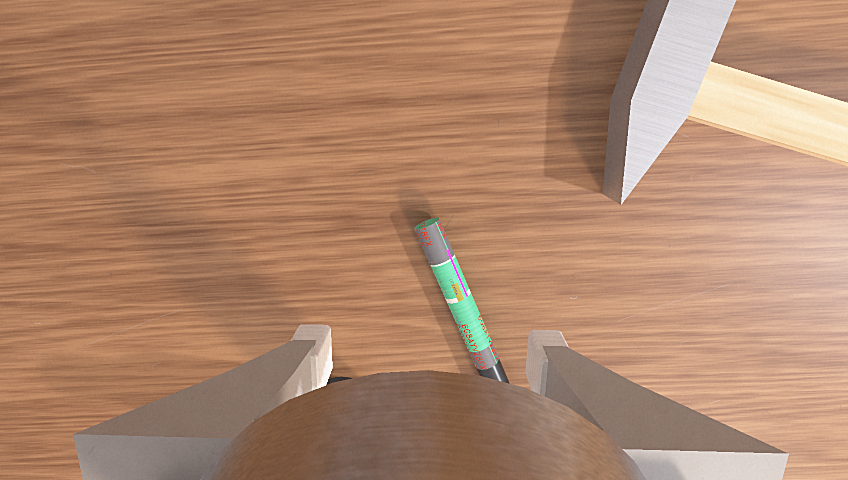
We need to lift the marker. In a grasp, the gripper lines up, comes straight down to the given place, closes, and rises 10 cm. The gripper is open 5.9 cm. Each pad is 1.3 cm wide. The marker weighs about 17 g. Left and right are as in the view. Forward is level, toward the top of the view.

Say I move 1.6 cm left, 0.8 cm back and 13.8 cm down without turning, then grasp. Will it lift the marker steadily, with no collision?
No.

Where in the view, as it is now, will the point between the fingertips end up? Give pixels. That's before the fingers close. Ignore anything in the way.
(403, 242)

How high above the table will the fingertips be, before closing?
1.9 cm

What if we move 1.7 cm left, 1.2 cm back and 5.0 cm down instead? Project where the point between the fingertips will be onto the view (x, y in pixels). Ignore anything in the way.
(389, 316)

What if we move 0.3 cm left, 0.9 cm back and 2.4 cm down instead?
(422, 339)
